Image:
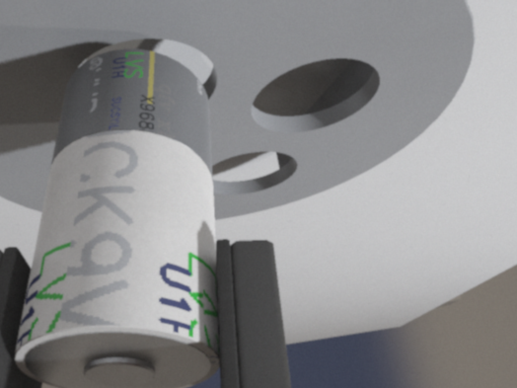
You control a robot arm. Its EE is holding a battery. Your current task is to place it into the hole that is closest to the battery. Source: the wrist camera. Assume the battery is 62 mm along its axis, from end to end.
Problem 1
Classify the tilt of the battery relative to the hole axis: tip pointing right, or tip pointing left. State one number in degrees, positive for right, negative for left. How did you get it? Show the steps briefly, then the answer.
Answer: Tip at (138, 108)
50 mm back along its center line: (124, 306)
If it were straight, that would be at (161, 324)
The difference has a component of 32.3 px left
At about 5.36 px/mm, that's 32.3 / 5.36 = 6.0 mm
Its back end leans asin(6.0 / 50) = 7° that way, so its tip points right
So: 7

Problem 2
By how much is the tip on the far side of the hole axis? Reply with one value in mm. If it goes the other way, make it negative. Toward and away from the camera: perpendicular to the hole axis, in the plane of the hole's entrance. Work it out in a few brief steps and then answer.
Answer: Tip at (138, 108), hole at (145, 88)
Gap along the axis ≈ 9.5 mm
Pushed straight in, it lands at (134, 74)
Its miss has a component of 14.6 px towards the camera
Scale that way ≈ 2.5 px/mm
Offset = 14.6 / 2.5 = 5.8 mm
So: -5.8

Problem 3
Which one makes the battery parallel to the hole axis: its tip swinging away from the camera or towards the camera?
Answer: towards

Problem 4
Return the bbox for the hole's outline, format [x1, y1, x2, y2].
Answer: [71, 38, 217, 126]

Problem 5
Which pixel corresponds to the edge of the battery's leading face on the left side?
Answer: (66, 109)

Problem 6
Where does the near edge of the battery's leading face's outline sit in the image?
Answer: (133, 47)

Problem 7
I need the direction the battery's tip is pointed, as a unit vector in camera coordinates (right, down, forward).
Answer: [-0.03, -0.83, 0.56]
